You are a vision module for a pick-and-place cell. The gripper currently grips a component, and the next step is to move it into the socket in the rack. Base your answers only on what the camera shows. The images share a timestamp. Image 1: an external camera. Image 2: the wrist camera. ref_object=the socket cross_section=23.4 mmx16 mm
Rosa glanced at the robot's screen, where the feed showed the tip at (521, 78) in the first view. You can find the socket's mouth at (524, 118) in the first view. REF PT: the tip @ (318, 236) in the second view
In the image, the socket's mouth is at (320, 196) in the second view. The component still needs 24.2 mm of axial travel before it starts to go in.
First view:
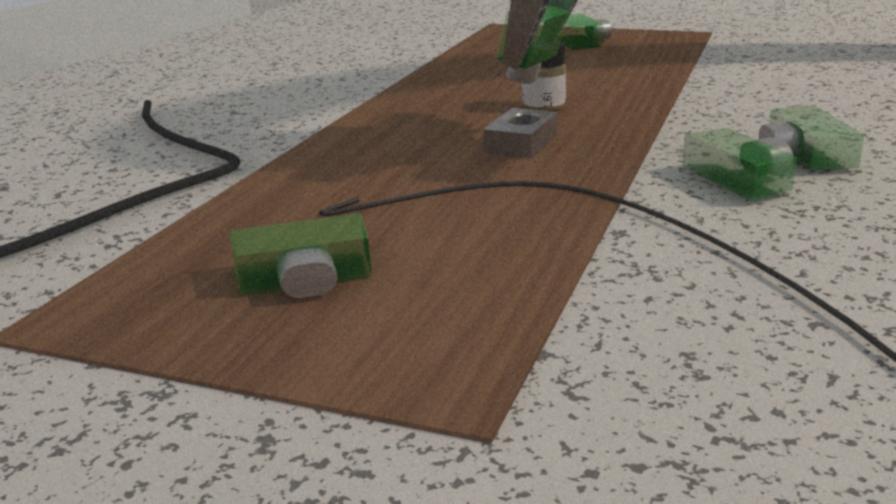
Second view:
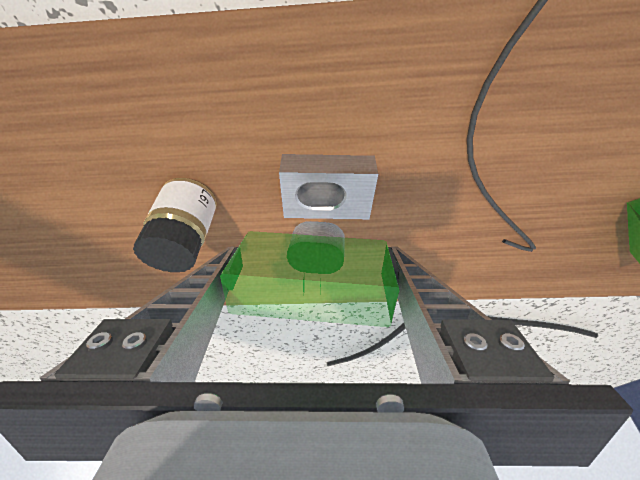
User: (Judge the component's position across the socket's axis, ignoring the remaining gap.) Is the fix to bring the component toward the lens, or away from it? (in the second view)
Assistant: Toward the lens, 2.0 mm.

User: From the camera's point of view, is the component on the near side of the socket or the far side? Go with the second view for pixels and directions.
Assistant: The far side.

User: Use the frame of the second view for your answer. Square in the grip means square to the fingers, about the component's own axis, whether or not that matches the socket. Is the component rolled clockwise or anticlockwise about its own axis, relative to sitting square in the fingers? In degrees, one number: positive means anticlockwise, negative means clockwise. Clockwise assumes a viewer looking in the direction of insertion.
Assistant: -2.0

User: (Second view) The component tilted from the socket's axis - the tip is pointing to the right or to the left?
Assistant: Right

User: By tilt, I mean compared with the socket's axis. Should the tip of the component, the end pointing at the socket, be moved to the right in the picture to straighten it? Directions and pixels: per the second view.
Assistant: No

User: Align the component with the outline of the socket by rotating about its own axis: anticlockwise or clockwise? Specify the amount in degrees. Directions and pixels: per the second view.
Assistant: 0.2° clockwise

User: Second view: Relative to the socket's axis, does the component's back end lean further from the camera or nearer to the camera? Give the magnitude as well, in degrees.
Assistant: 14.7° nearer

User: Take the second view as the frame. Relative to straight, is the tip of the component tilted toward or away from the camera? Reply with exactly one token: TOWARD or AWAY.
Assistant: AWAY
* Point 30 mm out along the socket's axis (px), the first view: (524, 69)
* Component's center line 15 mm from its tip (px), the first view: (528, 53)
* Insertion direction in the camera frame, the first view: [0.04, 0.91, 0.42]
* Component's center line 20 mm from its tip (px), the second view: (314, 264)
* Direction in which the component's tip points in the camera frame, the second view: [0.09, -0.57, 0.82]
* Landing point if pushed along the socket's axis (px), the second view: (319, 199)
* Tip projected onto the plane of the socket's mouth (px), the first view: (521, 118)
